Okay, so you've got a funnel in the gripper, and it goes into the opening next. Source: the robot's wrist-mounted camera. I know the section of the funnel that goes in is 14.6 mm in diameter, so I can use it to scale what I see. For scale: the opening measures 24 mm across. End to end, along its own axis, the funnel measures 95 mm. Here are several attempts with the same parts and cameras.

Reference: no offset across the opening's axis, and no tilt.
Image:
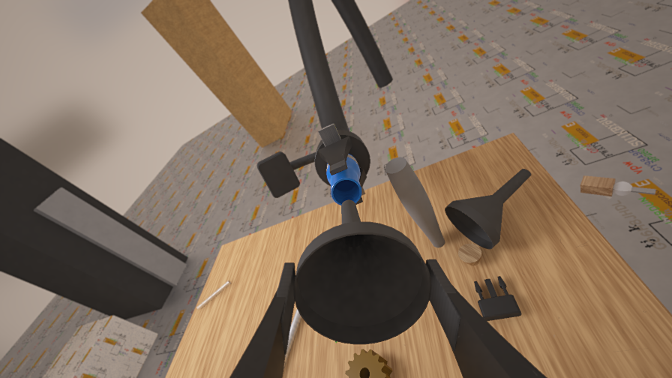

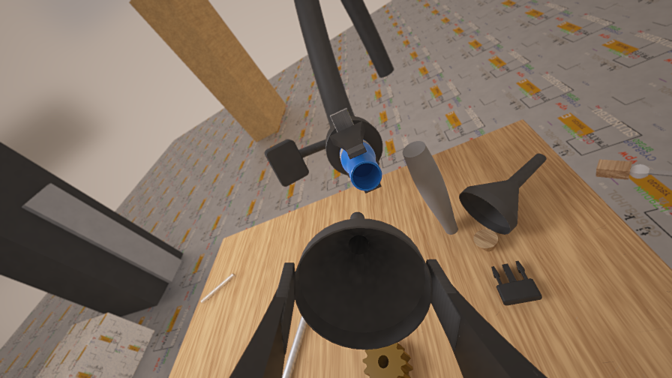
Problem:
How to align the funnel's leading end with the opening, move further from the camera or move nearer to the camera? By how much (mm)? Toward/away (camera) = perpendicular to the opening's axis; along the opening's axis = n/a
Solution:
nearer, 20.4 mm
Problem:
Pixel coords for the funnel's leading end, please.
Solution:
[357, 218]

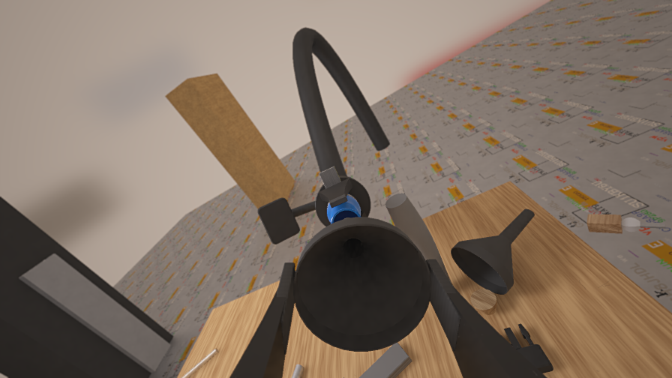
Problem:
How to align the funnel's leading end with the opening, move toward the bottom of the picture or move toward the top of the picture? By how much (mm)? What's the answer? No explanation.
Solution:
down, 4.0 mm
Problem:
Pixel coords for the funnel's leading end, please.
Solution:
[348, 224]
